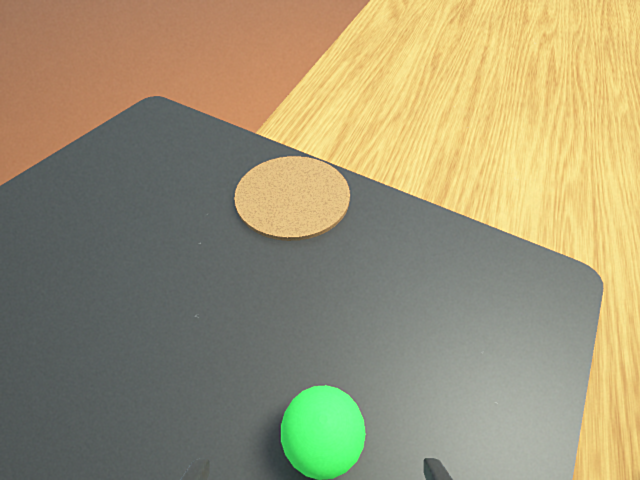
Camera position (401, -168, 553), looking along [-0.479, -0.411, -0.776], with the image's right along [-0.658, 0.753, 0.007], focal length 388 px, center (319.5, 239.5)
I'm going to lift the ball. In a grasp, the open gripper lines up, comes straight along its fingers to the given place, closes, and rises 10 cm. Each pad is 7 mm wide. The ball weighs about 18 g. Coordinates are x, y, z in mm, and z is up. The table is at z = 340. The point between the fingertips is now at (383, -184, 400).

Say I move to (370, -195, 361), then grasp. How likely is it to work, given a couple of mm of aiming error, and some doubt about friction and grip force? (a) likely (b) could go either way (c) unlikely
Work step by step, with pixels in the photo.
Open fingertips: (234, 439) and (398, 439)
Their height above the table: 21 mm
Way in: clear.
The fingers overlap it by 15 mm from their tips.
Width at the pads: 36 mm
Once gripped, the pads press on it about 15° from head-on.
Weight: about 18 g
Center of mass: (322, 430)
The pads can hold that.
Answer: a

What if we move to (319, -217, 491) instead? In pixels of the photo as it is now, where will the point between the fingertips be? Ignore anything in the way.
(378, 120)

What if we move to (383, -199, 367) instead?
(289, 452)

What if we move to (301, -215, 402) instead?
(380, 268)
